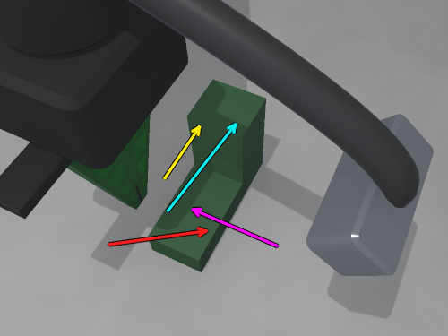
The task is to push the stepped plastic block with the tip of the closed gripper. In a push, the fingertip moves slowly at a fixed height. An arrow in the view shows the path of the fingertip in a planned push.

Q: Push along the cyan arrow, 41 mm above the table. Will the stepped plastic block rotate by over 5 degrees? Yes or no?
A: No

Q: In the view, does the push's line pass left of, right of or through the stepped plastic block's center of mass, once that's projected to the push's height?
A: Through it

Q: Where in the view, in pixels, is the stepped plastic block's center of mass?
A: (218, 167)

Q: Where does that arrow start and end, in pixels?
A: From (168, 210) to (235, 124)
